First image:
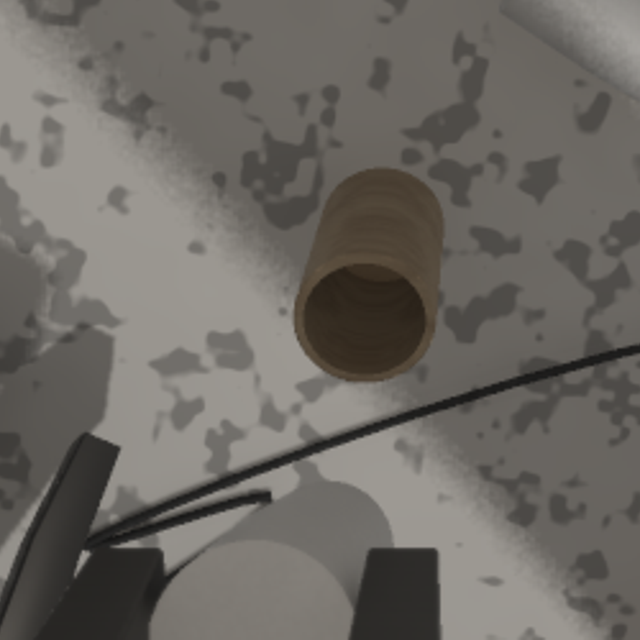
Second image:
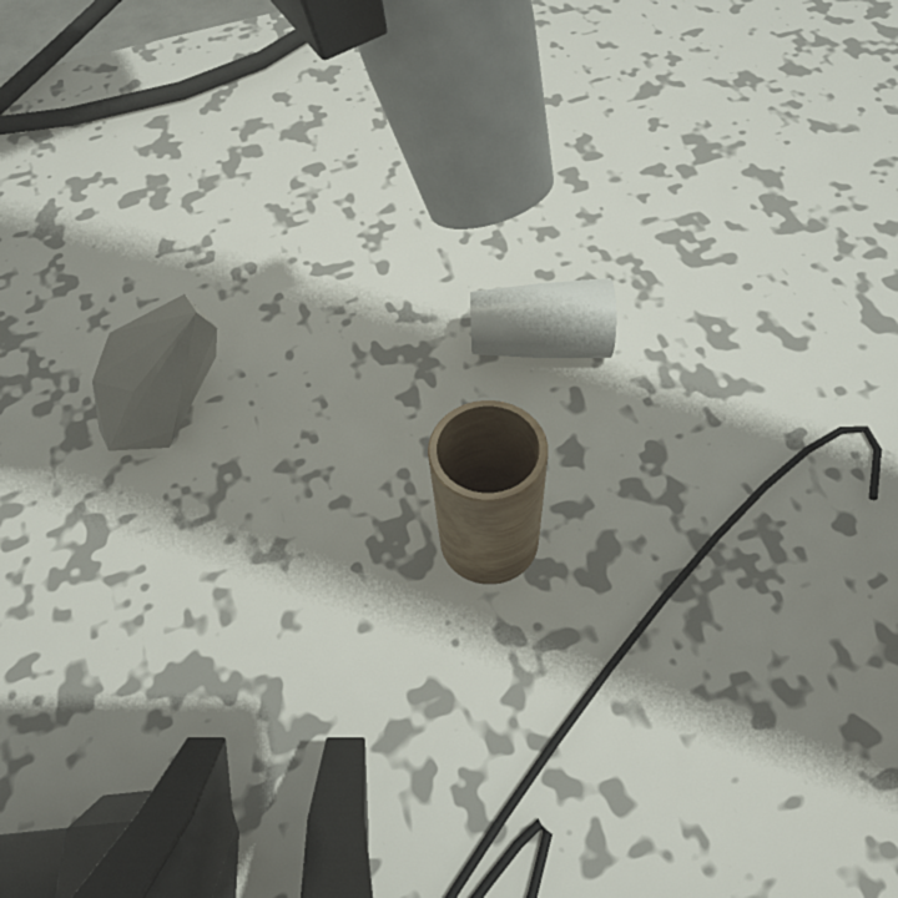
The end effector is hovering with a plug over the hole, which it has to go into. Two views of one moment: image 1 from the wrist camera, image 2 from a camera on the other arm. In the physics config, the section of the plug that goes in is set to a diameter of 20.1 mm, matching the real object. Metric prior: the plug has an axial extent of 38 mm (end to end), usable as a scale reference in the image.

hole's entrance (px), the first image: (364, 319)
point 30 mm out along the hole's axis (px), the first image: (347, 410)
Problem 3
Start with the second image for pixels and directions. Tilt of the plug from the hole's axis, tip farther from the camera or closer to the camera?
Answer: closer
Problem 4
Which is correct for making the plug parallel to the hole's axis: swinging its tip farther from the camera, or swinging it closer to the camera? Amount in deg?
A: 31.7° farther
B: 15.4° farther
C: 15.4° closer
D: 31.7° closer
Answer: B
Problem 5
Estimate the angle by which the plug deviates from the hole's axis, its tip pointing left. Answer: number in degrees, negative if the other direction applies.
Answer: -14.1
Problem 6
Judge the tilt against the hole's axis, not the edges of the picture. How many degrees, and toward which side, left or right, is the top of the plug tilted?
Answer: 14.1 degrees, left
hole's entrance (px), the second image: (487, 448)
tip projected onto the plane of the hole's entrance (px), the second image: (492, 448)
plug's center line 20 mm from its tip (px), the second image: (447, 36)
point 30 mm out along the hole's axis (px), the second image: (486, 352)
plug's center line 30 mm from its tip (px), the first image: (271, 626)
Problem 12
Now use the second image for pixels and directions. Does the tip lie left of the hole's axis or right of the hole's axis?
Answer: right
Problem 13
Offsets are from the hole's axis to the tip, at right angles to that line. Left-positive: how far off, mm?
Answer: -1 mm
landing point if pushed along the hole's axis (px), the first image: (368, 323)
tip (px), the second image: (490, 195)
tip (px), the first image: (326, 549)
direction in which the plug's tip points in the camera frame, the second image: [0.29, 0.71, 0.64]
